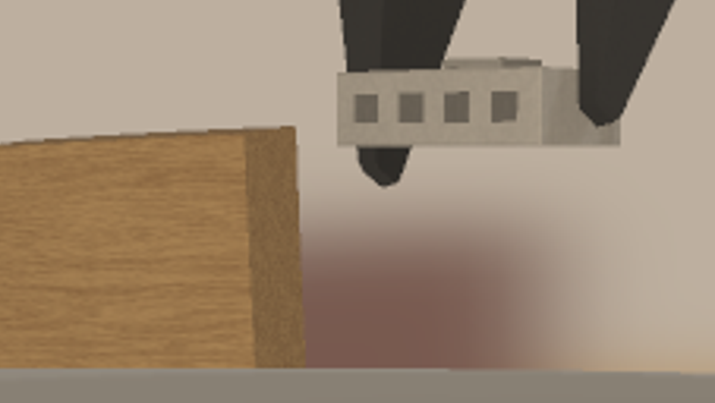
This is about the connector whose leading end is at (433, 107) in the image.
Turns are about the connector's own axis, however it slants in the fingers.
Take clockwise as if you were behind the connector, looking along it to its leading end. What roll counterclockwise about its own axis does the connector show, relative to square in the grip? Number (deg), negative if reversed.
+14

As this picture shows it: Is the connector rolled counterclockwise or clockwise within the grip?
Clockwise

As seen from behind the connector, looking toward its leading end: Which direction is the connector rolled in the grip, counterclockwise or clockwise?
Counterclockwise

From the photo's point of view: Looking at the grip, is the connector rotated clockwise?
Yes

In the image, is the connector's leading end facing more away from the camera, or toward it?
Toward
